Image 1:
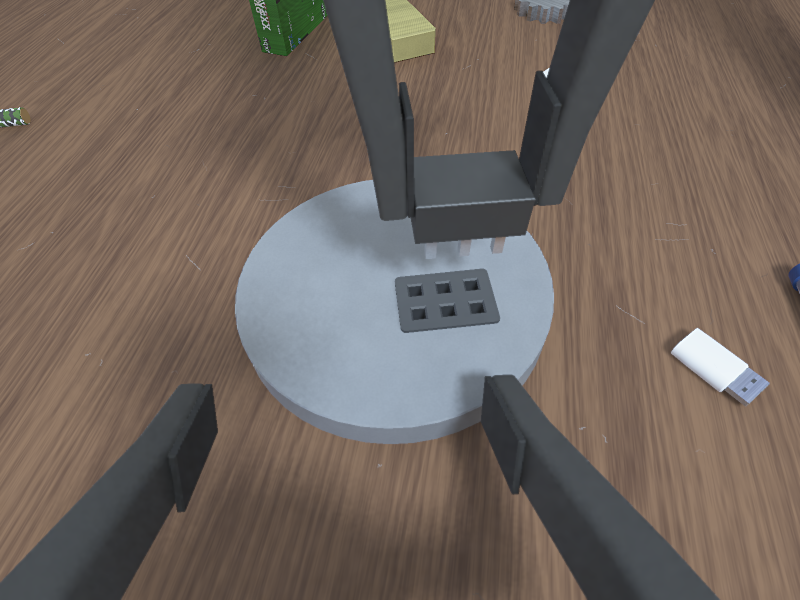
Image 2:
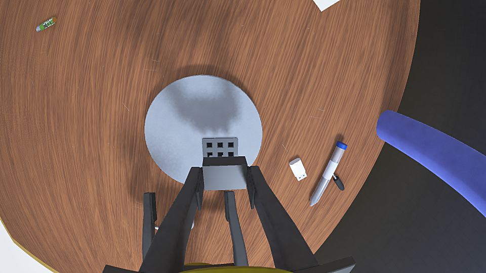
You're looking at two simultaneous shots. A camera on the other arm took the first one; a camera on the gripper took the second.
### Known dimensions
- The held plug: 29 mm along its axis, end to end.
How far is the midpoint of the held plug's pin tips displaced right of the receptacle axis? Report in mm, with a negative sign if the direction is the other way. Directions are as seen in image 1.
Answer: +4
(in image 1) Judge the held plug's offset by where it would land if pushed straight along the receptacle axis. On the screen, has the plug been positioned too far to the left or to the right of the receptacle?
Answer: It has been positioned too far to the right.
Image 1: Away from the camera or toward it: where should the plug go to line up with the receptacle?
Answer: Toward it
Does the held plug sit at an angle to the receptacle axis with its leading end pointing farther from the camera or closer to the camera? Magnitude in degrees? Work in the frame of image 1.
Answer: 0°
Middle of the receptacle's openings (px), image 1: (445,298)
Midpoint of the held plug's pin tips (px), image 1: (460,240)
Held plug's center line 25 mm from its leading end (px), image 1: (467,186)
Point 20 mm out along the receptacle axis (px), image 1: (448,266)
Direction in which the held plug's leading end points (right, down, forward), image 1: [0.00, 0.61, 0.79]
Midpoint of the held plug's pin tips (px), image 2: (224,162)
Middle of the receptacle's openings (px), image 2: (220,149)
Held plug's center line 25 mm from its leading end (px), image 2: (225,175)
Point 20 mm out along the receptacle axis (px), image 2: (219,158)
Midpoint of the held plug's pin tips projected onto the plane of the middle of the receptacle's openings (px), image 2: (223,148)
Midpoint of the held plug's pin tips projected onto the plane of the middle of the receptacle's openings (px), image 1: (455,294)
